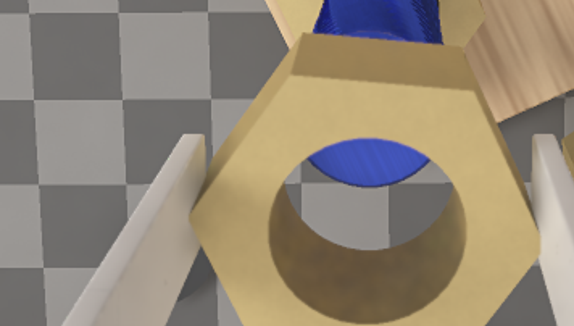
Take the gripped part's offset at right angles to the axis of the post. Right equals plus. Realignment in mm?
-1.0 mm
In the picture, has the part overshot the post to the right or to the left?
It has overshot to the right.
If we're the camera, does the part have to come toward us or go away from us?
toward us
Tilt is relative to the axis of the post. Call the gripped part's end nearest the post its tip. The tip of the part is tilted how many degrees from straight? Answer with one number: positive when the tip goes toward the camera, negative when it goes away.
+2°
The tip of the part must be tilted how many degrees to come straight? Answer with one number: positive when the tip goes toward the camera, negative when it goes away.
-2°
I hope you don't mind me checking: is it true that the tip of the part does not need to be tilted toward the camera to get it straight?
Yes
